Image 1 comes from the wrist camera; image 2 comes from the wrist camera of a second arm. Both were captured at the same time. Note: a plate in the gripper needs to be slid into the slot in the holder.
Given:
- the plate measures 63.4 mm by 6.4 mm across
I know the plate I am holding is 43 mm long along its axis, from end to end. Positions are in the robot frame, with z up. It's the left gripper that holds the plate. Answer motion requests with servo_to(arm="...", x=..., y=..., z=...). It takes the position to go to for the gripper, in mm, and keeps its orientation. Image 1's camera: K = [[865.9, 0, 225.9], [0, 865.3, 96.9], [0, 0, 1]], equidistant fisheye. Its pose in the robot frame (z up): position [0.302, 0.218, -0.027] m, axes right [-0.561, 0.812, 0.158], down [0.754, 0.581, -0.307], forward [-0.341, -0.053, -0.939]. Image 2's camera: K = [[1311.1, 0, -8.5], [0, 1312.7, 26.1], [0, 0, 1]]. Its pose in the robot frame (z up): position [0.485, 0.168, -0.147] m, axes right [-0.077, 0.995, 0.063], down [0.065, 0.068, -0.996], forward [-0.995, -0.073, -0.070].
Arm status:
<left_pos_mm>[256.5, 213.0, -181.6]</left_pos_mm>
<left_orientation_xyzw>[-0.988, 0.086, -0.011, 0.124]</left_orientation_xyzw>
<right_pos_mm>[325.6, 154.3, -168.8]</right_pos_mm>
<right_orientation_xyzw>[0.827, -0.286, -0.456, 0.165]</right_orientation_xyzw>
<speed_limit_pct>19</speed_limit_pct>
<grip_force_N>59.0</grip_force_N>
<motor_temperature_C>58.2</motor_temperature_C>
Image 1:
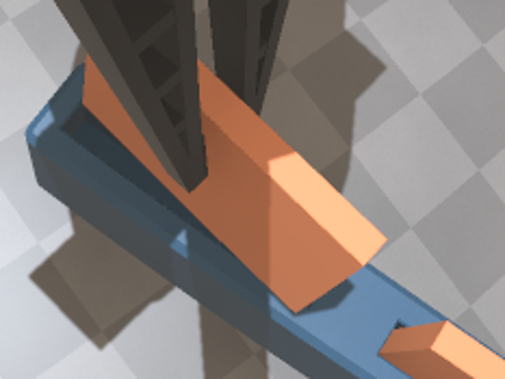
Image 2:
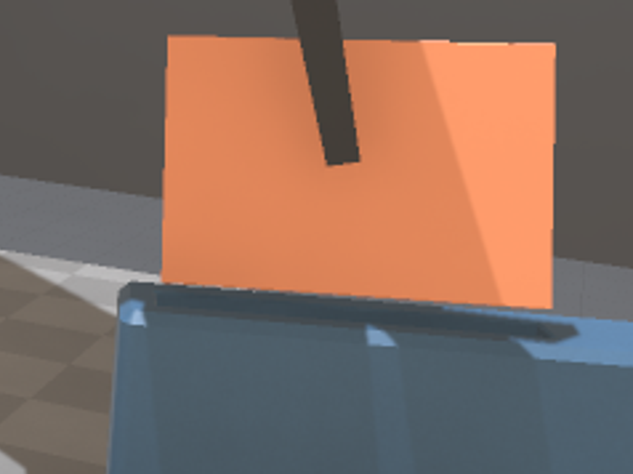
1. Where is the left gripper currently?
[256.5, 213.0, -181.6]
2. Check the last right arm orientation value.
[0.827, -0.286, -0.456, 0.165]
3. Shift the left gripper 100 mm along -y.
servo_to(arm="left", x=256.5, y=113.0, z=-181.6)
